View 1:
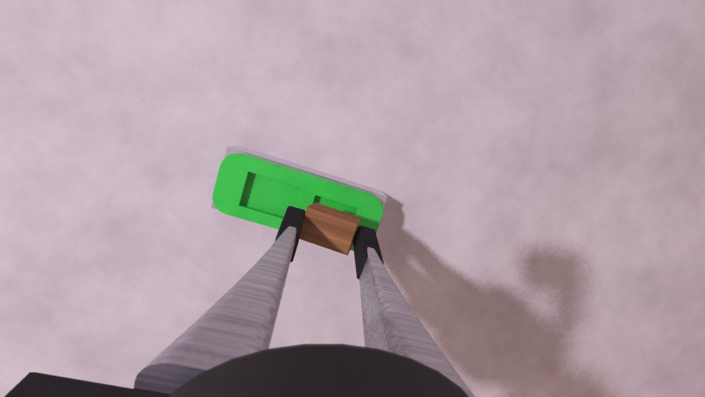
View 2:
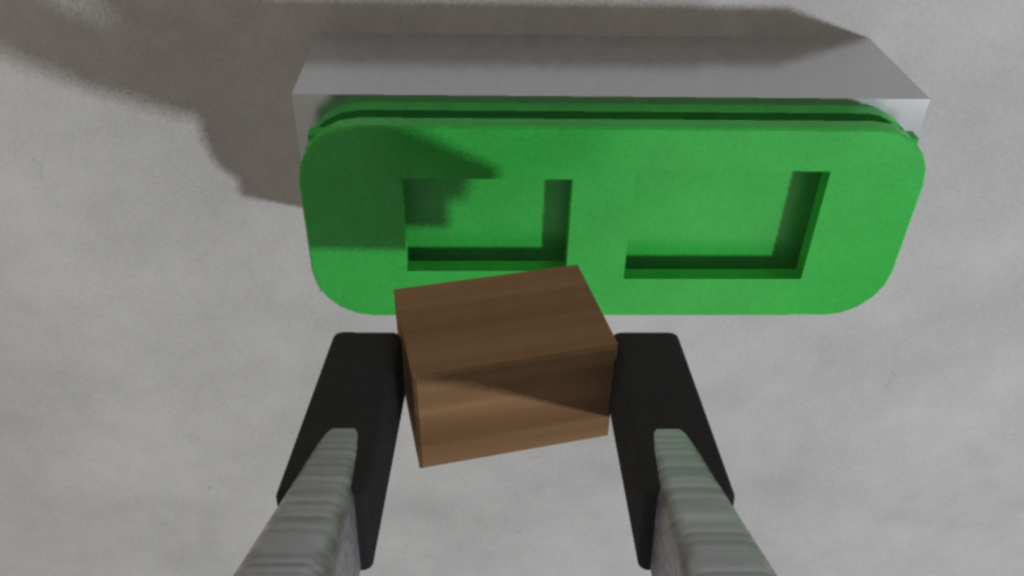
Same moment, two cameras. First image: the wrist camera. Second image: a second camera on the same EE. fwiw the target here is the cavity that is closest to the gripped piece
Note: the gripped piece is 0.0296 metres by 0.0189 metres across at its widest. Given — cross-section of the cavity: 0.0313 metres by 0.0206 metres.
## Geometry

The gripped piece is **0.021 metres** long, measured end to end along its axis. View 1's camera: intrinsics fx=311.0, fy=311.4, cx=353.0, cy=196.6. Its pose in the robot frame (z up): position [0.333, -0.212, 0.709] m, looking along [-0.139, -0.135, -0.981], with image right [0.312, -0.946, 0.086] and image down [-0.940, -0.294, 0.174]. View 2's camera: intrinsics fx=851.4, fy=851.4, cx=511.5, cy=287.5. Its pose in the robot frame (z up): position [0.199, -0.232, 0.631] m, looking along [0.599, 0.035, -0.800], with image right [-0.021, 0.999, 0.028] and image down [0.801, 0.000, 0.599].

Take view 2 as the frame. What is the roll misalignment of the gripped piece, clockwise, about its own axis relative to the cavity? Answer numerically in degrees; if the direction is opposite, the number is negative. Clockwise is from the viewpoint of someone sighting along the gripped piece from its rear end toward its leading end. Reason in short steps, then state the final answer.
Across its leading end, its midline runs from [400, 333] to [570, 308]
Matched to the cavity, that would run from [400, 332] to [570, 309]
So it's rolled about 1° counterclockwise
Answer: -1
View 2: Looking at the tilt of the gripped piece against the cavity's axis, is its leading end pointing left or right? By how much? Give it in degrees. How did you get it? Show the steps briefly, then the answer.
Leading end at [487, 320]
20 mm back along its center line: [516, 405]
If it were straight, that would be at [487, 407]
The difference has a component of 28.2 px right
At about 6.84 px/mm, that's 28.2 / 6.84 = 4.1 mm
Its rear end leans asin(4.1 / 20) = 12° that way, so its leading end points left
Answer: 12 degrees left
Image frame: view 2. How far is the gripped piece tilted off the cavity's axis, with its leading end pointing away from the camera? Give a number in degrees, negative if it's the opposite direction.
-1
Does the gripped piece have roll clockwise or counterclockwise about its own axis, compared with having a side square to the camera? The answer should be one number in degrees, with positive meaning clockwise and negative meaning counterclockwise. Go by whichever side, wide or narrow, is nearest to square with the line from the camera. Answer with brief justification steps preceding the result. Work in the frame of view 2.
Across its leading end, its midline runs from [400, 333] to [570, 308]
Square to the camera, that would run from [404, 349] to [569, 293]
So it's rolled about 14° clockwise
Answer: 14
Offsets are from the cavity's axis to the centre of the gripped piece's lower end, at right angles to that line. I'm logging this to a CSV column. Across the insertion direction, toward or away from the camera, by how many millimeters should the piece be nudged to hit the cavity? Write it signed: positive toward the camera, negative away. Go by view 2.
0.9
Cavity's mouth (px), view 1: [332, 215]
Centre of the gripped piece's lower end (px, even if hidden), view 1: [333, 224]
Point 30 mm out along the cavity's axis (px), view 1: [333, 226]
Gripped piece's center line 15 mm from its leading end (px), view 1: [329, 229]
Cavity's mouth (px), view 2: [487, 226]
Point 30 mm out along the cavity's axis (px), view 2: [487, 327]
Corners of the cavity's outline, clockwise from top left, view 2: [401, 178], [572, 179], [566, 270], [407, 270]
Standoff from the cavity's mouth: 27.2 mm
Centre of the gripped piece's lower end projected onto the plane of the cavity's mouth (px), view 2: [486, 230]
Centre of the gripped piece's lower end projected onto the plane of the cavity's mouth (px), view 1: [332, 214]
